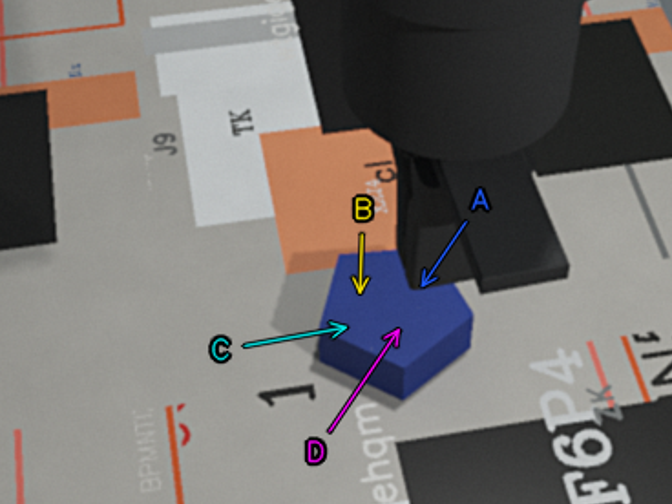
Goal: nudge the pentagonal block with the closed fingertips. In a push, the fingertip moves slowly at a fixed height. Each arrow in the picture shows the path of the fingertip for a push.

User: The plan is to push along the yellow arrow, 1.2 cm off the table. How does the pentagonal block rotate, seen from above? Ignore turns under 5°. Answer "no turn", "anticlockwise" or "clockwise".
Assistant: anticlockwise
